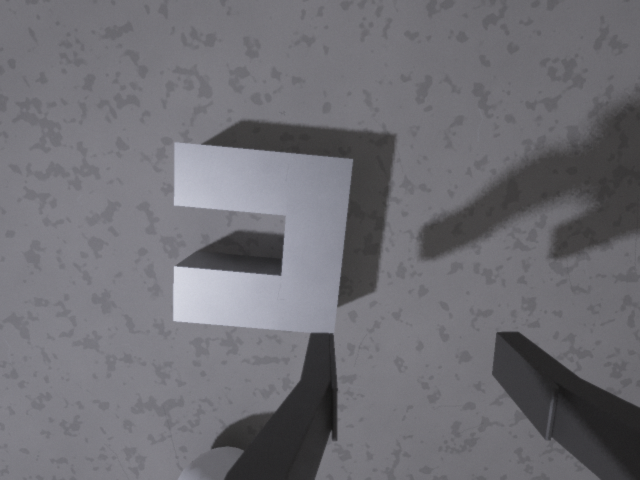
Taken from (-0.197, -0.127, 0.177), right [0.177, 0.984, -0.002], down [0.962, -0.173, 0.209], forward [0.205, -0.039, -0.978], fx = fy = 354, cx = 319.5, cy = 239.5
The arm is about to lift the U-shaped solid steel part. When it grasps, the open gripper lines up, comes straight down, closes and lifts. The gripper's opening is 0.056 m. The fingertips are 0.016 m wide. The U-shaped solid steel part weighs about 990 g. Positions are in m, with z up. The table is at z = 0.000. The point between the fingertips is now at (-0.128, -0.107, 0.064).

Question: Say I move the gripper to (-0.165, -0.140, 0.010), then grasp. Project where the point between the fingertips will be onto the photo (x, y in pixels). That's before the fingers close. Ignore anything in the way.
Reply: (305, 236)

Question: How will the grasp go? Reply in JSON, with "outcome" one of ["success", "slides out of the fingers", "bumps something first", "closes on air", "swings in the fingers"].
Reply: {"outcome": "success"}

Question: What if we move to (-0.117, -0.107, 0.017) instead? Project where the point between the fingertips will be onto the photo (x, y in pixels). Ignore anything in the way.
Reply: (391, 323)

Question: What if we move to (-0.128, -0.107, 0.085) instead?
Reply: (431, 390)

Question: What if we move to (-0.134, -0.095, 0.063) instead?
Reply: (442, 331)

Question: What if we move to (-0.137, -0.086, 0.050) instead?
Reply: (454, 304)

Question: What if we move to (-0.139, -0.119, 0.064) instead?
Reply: (373, 331)

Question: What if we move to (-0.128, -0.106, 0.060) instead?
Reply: (412, 347)
